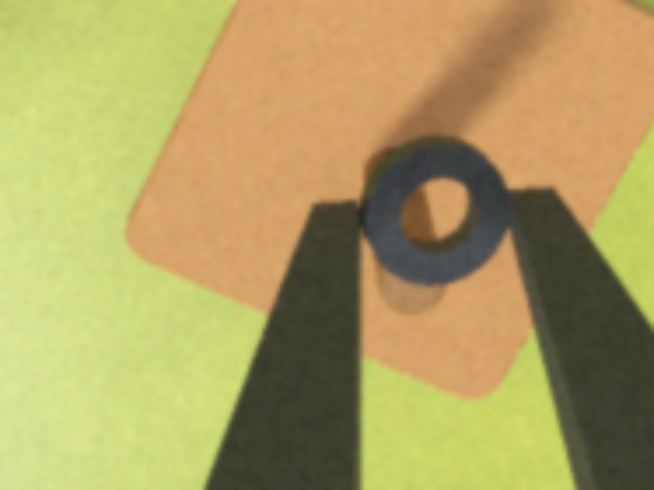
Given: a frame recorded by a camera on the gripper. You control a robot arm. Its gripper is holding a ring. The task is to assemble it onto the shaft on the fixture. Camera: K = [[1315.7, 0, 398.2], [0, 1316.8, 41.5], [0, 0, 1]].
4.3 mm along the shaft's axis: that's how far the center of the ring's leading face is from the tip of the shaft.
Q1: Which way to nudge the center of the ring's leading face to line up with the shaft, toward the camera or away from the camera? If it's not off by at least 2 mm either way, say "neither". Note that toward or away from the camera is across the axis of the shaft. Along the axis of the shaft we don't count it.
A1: Away
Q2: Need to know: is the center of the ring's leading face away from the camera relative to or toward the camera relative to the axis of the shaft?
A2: Toward
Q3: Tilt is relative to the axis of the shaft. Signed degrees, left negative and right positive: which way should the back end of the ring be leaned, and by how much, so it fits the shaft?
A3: -10°
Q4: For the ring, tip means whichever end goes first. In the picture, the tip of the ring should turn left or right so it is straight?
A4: right
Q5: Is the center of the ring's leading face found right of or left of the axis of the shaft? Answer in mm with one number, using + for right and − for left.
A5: 5
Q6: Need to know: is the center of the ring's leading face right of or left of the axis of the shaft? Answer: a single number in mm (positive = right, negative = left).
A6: 5
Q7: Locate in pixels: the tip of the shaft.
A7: [412, 285]
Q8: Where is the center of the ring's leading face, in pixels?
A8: [430, 204]
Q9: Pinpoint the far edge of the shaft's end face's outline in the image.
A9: [418, 311]
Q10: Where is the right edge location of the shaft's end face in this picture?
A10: [441, 279]
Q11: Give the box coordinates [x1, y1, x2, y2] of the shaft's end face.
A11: [383, 258, 441, 312]
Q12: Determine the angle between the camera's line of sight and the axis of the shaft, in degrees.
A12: 26°
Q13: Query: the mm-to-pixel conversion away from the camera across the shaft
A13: 6.0
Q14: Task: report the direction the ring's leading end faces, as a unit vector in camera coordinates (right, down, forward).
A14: [-0.24, -0.25, 0.94]
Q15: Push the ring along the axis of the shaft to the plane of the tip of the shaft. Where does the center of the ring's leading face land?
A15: [428, 193]
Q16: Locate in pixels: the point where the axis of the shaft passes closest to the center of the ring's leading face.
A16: [414, 298]
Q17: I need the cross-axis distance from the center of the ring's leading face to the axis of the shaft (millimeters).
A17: 15 mm
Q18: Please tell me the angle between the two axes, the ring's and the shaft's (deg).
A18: 10°
